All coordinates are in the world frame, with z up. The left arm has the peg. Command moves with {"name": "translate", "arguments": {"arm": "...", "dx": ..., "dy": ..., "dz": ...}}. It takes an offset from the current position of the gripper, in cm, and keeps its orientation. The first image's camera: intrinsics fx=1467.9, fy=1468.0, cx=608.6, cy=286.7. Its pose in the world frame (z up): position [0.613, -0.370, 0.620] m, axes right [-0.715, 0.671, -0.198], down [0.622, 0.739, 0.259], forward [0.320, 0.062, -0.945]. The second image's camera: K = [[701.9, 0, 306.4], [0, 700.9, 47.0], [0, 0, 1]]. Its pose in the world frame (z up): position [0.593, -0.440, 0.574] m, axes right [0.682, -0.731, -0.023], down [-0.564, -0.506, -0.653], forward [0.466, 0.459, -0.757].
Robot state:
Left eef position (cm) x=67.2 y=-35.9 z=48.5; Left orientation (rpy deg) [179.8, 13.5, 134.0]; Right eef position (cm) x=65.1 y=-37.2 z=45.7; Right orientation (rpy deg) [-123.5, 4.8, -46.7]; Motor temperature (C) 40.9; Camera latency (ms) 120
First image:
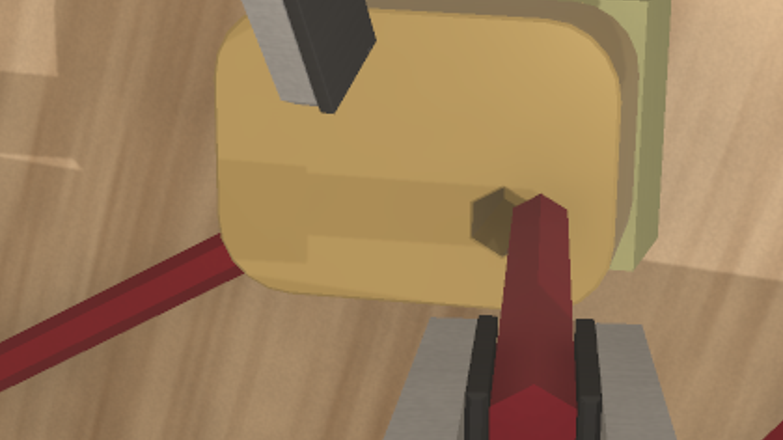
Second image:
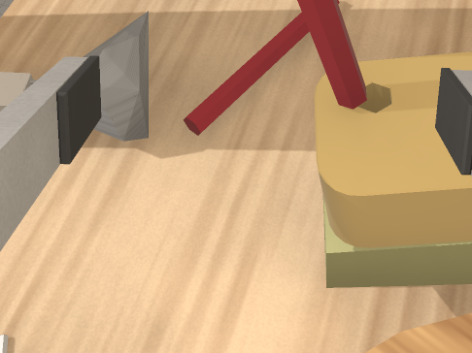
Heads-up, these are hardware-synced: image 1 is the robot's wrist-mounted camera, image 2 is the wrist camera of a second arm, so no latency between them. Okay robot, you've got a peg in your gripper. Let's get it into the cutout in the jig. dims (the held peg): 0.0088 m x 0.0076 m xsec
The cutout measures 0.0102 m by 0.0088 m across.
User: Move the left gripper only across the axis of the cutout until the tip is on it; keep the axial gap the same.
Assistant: {"name": "translate", "arguments": {"arm": "left", "dx": 0.4, "dy": -0.4, "dz": 0.1}}
